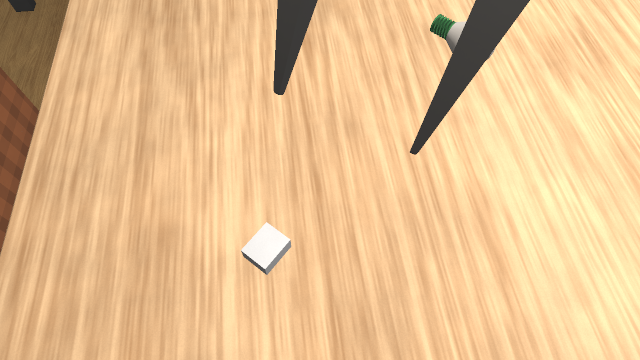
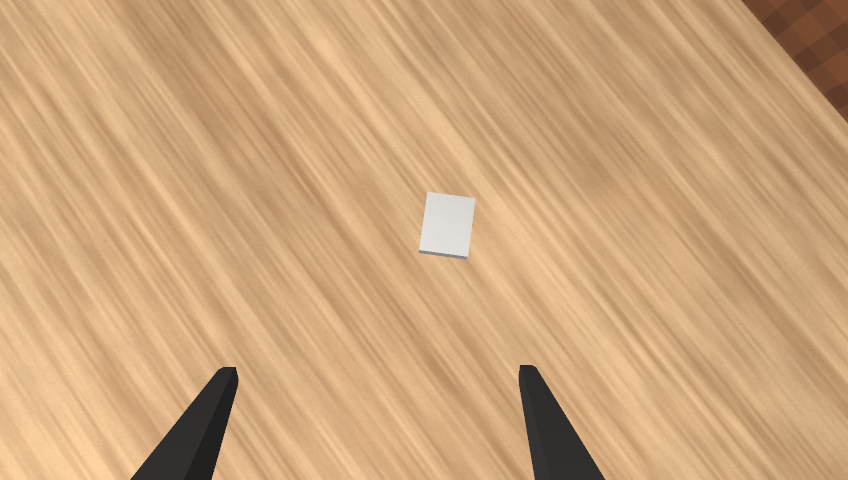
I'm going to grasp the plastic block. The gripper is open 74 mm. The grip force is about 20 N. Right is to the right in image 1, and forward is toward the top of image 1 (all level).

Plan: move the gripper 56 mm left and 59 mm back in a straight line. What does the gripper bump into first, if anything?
Nothing
